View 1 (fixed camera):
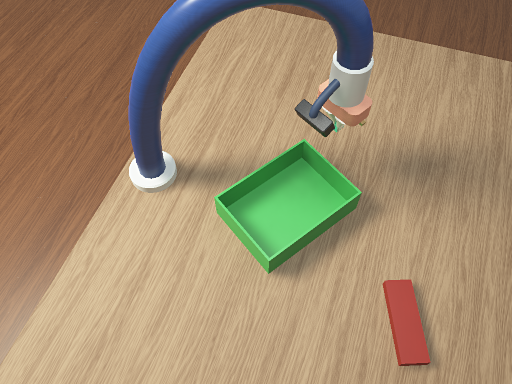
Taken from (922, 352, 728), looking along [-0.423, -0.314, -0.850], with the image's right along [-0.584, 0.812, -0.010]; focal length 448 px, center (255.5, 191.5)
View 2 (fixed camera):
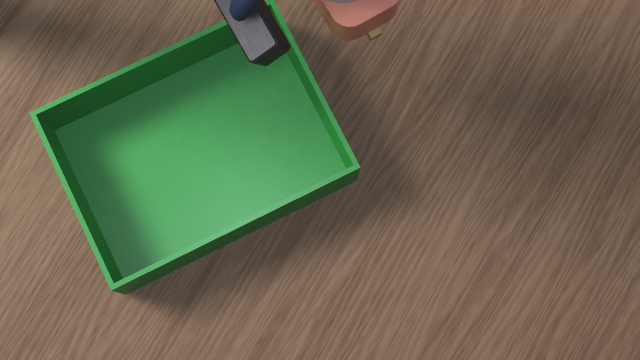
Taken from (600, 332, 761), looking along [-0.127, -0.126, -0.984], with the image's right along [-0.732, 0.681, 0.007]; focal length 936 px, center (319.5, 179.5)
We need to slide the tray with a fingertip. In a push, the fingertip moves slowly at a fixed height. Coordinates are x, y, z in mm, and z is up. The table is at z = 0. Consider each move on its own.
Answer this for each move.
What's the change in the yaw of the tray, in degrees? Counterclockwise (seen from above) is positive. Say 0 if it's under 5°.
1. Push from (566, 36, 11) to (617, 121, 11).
33
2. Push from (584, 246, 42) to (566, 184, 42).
0
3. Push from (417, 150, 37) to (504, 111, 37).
19
